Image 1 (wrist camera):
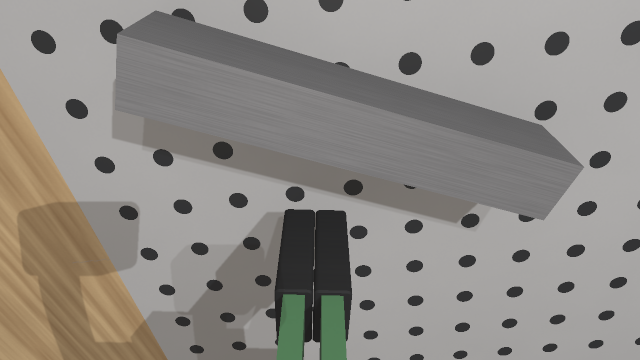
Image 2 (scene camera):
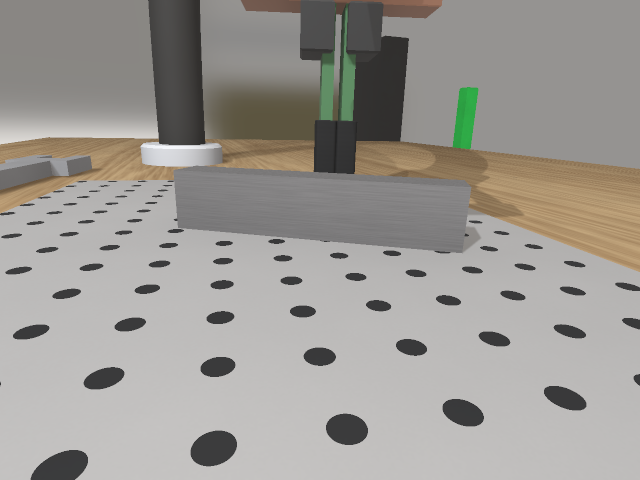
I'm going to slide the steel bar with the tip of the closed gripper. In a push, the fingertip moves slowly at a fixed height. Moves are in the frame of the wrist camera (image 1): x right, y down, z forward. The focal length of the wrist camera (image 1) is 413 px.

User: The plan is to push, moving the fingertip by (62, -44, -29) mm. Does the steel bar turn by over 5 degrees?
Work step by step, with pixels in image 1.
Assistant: The push goes from (314, 234) to (529, 94).
In image 1, it goes mostly right.
The center of mass is at (355, 118).
The push's line passes below the center of mass.
Pushing right, below the center of mass, turns it counterclockwise.
Answer: Yes

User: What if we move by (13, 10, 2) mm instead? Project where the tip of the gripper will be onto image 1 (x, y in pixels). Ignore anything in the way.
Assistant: (351, 261)

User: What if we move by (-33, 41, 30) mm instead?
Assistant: (238, 321)

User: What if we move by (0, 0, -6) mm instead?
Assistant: (314, 236)

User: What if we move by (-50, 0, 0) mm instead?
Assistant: (176, 234)
